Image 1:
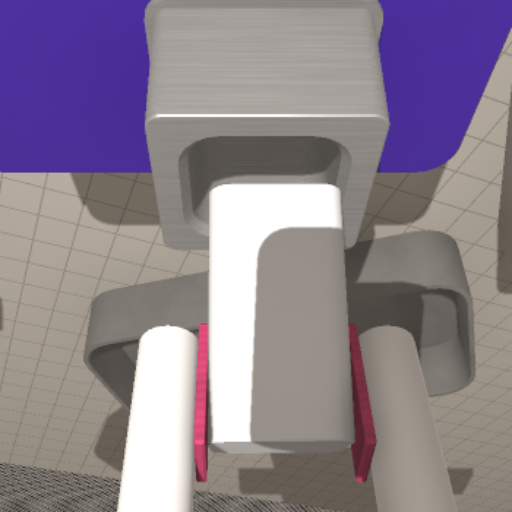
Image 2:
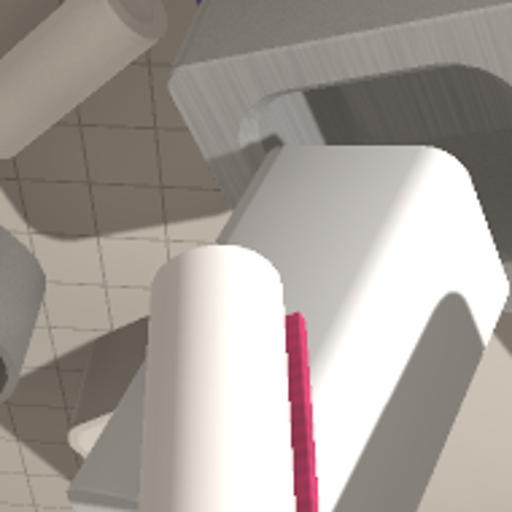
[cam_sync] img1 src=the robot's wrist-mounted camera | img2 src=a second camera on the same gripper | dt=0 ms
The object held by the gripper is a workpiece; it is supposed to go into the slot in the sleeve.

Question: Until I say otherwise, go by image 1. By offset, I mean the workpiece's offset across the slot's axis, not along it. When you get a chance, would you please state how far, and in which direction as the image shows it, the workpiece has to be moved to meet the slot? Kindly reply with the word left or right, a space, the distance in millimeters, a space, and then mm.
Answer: left 2 mm
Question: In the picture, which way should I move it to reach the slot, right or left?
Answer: left
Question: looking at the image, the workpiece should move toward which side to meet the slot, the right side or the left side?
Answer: the left side
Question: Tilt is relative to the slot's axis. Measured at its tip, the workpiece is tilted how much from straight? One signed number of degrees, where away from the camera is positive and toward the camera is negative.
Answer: -12°
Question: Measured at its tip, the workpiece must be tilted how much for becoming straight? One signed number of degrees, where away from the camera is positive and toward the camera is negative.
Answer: +12°
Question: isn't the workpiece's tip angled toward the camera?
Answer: yes
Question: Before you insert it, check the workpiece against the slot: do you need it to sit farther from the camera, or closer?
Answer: Closer
